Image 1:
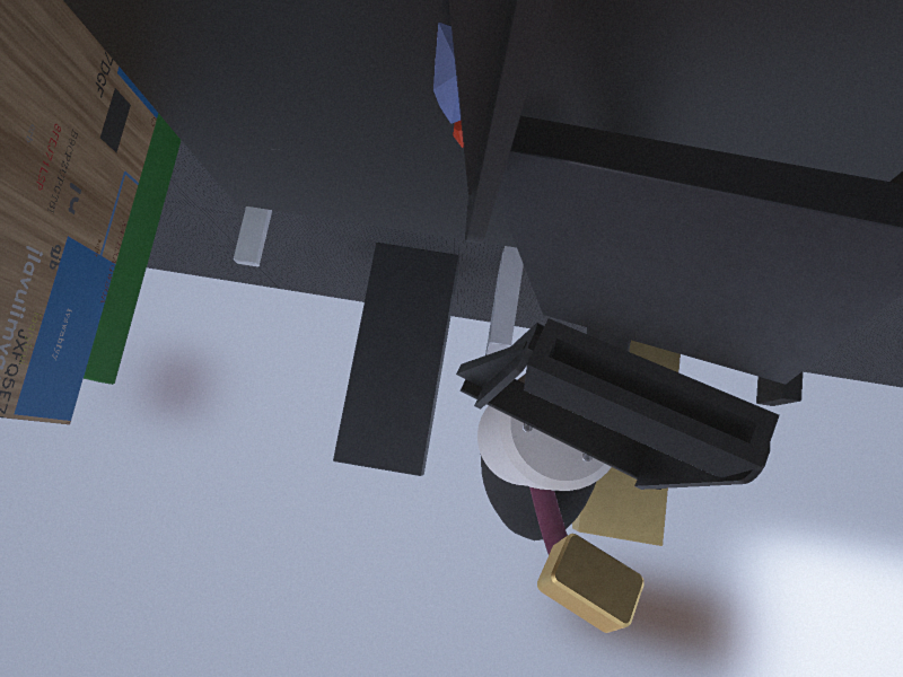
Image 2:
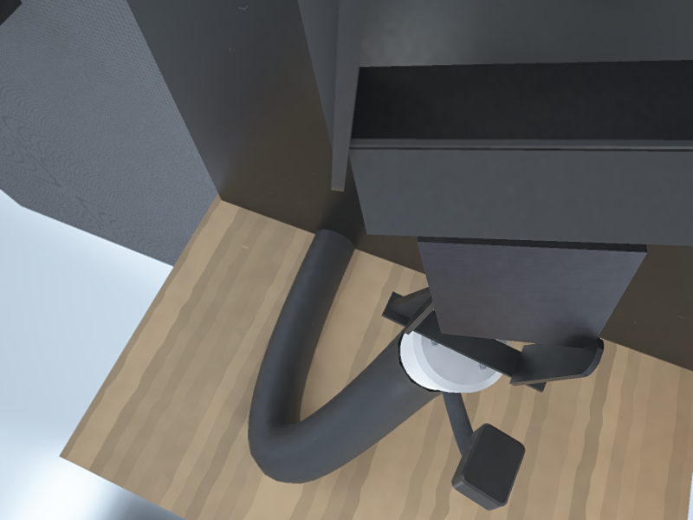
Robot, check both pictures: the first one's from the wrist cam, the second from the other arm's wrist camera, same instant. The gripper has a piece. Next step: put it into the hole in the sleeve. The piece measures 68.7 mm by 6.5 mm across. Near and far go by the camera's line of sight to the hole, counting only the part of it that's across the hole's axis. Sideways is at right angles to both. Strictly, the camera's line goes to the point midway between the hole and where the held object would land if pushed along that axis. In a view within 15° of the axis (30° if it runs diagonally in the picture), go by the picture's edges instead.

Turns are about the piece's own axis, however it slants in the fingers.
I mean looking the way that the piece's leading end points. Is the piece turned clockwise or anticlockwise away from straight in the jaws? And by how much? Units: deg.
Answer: Clockwise, 15 degrees

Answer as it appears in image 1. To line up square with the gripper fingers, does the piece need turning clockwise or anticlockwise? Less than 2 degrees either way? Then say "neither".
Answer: Anticlockwise

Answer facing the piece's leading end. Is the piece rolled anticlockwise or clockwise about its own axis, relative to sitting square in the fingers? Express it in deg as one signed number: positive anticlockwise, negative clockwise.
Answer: 15

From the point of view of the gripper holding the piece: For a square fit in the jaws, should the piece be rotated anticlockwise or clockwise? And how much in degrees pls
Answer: Anticlockwise, 15 degrees
